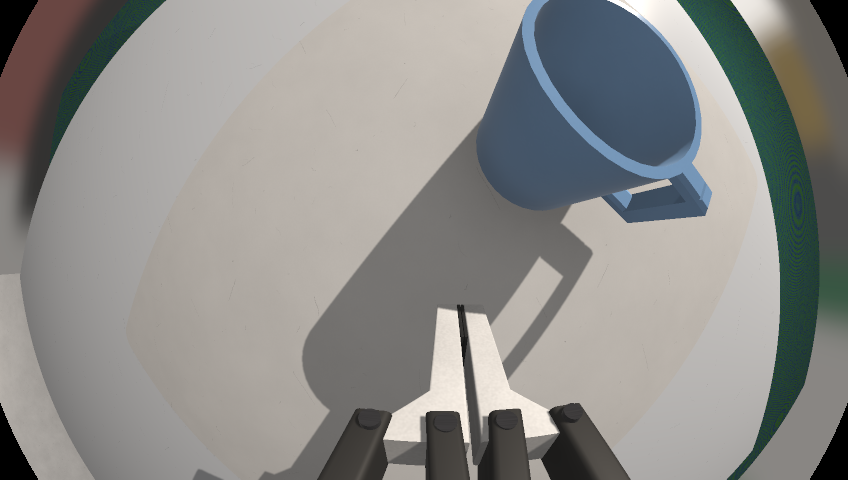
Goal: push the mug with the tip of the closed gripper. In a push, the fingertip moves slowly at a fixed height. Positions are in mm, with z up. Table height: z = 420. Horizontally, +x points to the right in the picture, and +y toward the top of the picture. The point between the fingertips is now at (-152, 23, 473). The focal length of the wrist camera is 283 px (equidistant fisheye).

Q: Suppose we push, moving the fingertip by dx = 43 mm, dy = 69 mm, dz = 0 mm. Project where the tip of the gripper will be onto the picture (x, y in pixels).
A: (568, 131)

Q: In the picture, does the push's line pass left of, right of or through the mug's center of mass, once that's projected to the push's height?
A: Left of it

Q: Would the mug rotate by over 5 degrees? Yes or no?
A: Yes

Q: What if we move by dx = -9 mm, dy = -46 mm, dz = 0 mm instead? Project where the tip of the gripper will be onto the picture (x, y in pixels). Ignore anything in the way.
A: (431, 426)

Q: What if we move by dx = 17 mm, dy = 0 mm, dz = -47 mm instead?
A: (482, 293)

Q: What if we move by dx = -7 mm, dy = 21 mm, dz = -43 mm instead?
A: (436, 253)
